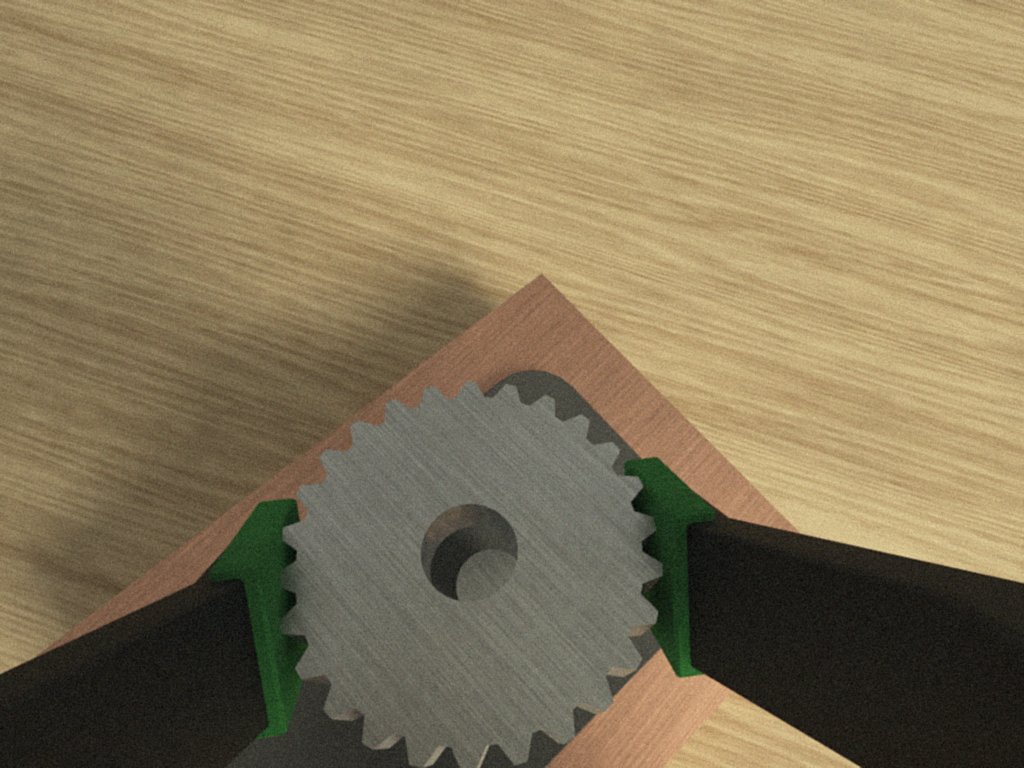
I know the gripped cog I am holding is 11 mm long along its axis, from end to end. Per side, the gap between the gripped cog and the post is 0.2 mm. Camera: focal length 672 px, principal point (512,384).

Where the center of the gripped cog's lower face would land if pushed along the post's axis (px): (474,581)
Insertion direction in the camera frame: [-0.05, 0.36, 0.93]
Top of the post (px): (491,585)
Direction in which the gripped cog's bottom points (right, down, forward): [0.01, 0.46, 0.89]

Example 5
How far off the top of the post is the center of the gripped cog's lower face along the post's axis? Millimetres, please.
Hard to tell when looking along the axis: about 14 to 27 mm. A side view would help.
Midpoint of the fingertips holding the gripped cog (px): (470,548)

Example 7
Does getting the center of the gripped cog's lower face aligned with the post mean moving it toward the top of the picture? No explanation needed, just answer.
No

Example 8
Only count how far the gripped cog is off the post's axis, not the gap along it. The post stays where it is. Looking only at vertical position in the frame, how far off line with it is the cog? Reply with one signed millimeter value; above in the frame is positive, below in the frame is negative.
+1 mm
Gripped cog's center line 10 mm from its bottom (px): (469,552)
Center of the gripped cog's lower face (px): (474,569)

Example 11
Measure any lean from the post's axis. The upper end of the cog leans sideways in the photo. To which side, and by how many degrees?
Left, 3.4°

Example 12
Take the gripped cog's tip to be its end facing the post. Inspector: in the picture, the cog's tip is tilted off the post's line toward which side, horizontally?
Right

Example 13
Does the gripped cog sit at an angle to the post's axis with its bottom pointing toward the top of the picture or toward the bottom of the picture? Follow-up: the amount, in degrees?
Down, 6.5 deg
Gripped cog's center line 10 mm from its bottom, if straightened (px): (474,561)
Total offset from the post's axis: 3 mm
